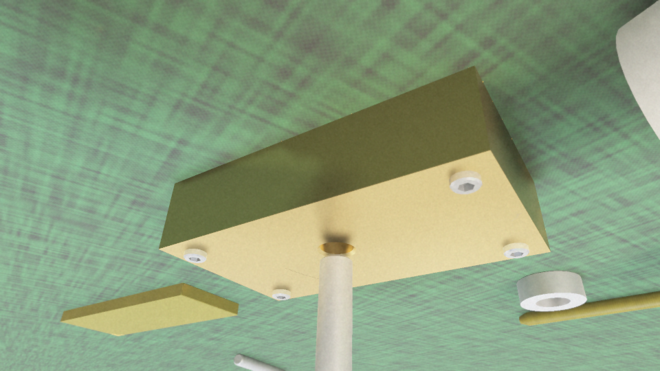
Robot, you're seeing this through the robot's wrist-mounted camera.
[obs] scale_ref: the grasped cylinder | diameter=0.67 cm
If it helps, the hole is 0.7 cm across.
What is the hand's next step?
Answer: It's lined up and straight, so guide it straight in.
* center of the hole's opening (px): x=336, y=250
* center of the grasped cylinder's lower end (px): x=336, y=259
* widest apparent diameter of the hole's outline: 34 px
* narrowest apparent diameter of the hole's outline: 13 px
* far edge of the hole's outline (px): x=336, y=256
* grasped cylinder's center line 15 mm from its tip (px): x=334, y=333
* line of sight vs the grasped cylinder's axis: 68°
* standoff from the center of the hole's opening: 2 mm
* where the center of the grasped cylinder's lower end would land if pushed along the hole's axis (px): x=336, y=250
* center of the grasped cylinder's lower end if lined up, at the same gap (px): x=336, y=259
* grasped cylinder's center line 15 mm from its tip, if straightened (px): x=334, y=333
